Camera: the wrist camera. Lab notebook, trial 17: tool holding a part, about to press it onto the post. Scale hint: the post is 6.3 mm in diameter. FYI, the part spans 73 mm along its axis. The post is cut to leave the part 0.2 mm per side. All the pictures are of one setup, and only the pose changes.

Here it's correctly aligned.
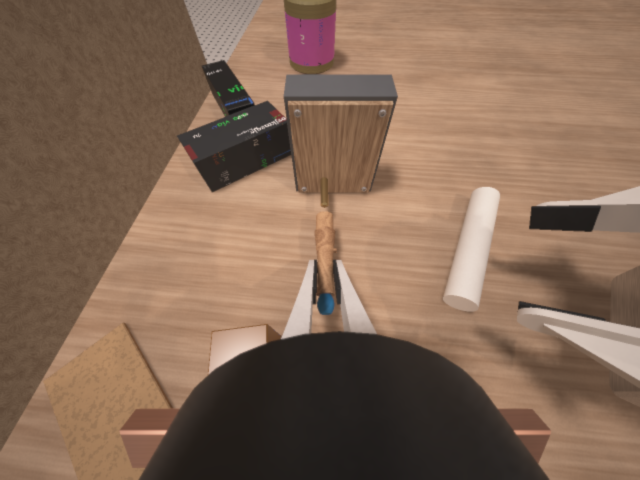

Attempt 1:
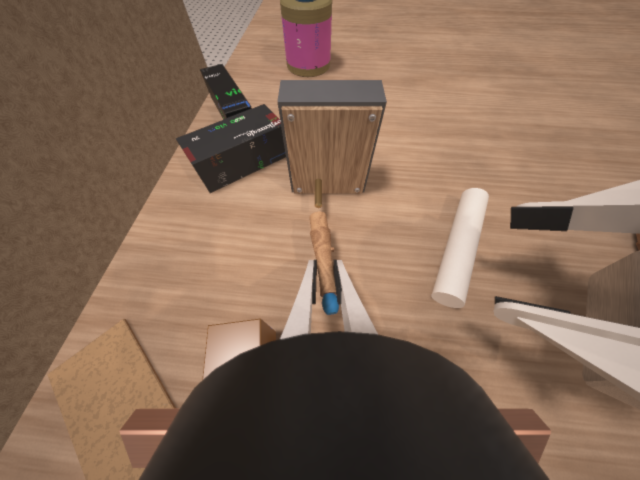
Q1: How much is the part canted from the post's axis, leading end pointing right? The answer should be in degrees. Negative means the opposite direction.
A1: -7
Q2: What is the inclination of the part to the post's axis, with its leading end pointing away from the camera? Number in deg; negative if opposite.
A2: 0
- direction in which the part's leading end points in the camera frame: [-0.12, -0.87, 0.48]
